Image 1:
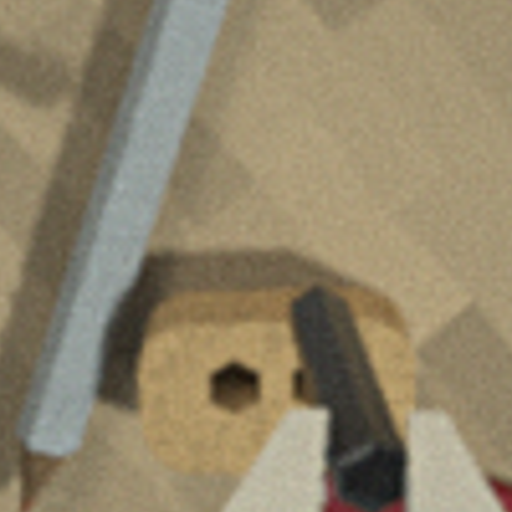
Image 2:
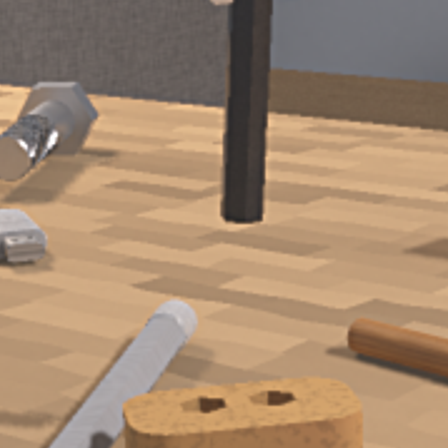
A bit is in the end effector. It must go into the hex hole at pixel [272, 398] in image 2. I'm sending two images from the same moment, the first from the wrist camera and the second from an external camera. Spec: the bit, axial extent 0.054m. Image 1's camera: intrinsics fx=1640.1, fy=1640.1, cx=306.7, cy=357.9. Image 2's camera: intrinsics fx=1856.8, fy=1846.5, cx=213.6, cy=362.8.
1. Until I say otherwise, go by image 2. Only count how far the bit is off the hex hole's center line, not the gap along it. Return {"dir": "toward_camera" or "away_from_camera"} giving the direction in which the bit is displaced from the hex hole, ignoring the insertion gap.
{"dir": "away_from_camera"}

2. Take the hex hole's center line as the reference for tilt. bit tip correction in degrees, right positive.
5

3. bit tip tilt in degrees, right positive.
-5
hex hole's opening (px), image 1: (318, 385)
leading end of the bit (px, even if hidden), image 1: (318, 313)
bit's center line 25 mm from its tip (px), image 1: (340, 380)
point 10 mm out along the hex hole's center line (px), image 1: (320, 409)
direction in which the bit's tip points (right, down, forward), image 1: [-0.10, -0.36, 0.93]
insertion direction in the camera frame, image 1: [-0.02, -0.36, 0.93]
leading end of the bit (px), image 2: (241, 220)
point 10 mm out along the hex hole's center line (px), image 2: (270, 348)
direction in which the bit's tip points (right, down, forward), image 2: [-0.04, 0.96, 0.28]
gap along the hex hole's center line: 30 mm
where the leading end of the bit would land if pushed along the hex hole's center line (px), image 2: (247, 364)
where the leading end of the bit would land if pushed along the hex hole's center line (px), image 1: (312, 248)

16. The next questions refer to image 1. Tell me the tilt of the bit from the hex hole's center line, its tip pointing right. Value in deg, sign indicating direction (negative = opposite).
-5

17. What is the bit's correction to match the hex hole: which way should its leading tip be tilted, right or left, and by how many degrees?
Right, 5 degrees
